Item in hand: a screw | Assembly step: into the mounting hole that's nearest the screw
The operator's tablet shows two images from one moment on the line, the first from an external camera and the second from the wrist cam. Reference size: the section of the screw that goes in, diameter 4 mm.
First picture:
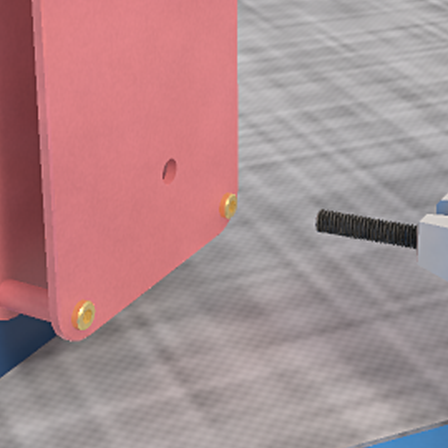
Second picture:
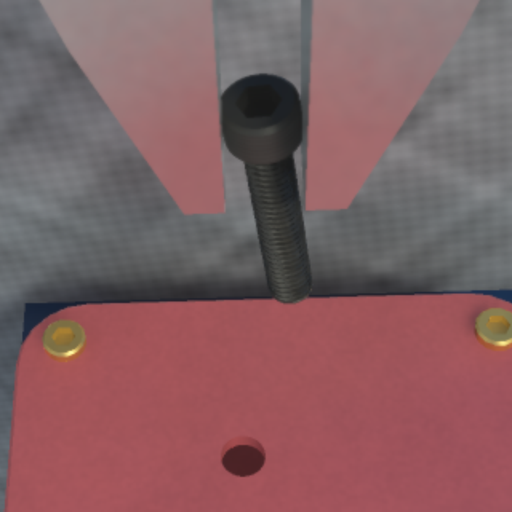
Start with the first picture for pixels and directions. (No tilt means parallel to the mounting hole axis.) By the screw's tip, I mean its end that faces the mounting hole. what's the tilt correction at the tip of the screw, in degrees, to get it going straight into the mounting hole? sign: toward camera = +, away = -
-5°
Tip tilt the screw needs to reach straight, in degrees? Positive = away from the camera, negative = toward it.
+5°
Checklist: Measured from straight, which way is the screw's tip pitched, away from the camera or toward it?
The tip is pitched 5° toward the camera.
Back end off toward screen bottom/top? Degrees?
Toward screen top, 3°
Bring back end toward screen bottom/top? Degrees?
Toward screen bottom, 3°
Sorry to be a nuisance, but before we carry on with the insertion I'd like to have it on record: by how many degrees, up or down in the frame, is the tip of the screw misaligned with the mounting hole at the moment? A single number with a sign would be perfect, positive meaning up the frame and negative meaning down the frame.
-3°
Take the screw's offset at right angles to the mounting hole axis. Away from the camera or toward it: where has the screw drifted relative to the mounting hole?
Toward it
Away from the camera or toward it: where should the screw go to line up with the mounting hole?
Away from it
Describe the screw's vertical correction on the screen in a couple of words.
Move it up
